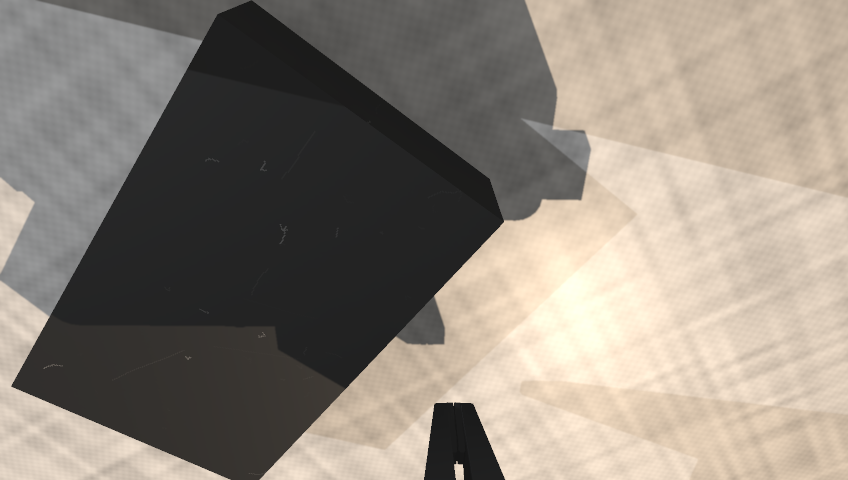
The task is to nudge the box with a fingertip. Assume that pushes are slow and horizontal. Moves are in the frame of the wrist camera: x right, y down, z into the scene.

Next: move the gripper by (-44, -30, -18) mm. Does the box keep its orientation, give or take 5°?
Yes.

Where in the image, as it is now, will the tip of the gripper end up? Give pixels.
(245, 291)

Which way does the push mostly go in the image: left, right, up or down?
left

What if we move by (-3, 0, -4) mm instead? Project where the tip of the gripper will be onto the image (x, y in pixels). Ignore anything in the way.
(440, 413)

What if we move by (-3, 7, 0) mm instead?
(440, 435)

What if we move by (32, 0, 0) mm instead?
(586, 408)
